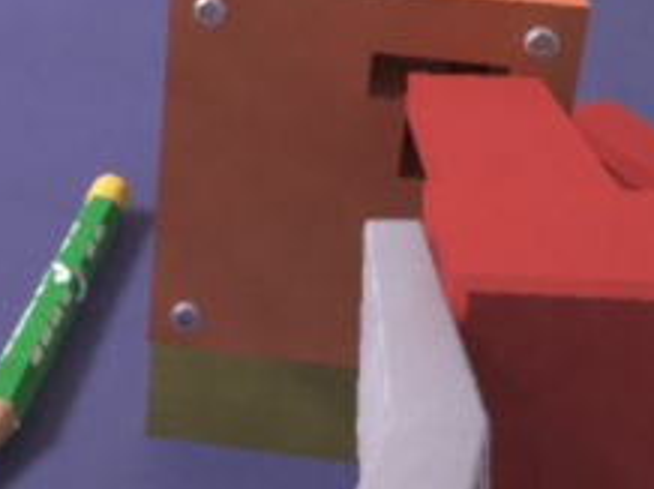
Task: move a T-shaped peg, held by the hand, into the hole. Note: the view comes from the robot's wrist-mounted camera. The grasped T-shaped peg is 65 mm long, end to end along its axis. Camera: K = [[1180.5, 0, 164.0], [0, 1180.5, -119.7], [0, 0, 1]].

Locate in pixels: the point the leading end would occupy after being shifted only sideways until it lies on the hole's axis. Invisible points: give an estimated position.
[433, 125]
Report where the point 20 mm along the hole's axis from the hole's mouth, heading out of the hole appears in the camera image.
[450, 200]
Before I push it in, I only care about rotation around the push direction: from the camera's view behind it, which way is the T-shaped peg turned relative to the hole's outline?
Counterclockwise
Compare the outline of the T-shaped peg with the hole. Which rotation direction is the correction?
Clockwise
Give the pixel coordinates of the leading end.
[470, 137]
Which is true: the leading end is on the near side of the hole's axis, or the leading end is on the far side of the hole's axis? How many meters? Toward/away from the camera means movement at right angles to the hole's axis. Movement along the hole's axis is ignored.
0.003 m to the far side
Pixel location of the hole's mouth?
[432, 120]
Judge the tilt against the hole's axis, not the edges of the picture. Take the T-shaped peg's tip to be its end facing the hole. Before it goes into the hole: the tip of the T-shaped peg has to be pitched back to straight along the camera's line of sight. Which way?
Toward the lens
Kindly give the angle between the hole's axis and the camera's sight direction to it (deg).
28
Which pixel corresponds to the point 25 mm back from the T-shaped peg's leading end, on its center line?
[506, 215]
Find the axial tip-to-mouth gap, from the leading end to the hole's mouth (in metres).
0.002
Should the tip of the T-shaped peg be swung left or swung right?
It should be swung right.
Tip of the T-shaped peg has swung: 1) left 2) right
1
